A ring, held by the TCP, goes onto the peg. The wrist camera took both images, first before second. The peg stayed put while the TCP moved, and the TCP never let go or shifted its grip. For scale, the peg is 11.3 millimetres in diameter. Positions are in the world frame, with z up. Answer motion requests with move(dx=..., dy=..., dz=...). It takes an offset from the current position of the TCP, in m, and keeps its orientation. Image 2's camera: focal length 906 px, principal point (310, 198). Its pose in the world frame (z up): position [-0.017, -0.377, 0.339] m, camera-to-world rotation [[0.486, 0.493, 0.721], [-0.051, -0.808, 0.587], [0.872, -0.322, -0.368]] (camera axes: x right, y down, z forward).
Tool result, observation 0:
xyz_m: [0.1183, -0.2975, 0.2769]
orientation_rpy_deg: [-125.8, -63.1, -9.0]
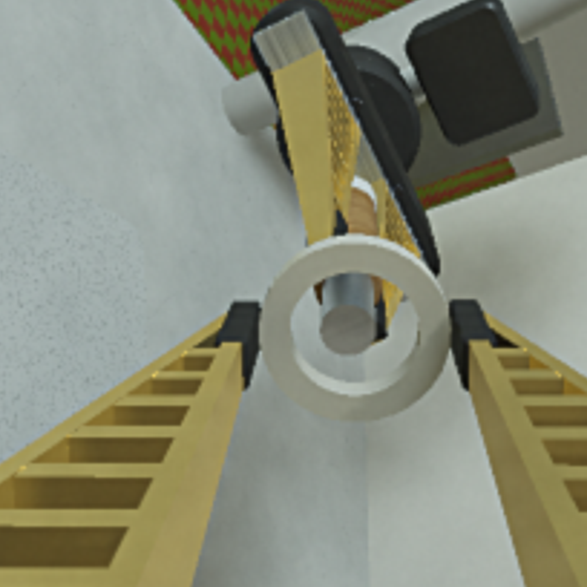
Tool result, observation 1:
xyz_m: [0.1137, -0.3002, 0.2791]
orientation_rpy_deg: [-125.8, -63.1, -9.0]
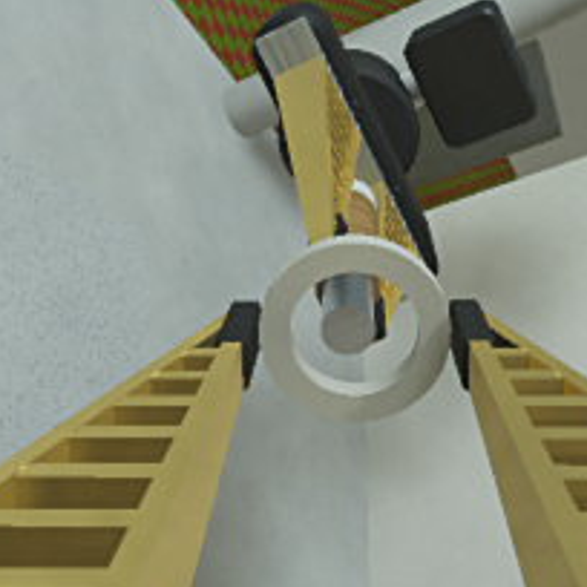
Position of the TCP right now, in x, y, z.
[0.1137, -0.3002, 0.2791]
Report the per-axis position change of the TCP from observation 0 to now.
[-0.0046, -0.0027, 0.0022]
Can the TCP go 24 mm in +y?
move(dx=0.0000, dy=0.0240, dz=0.0000)
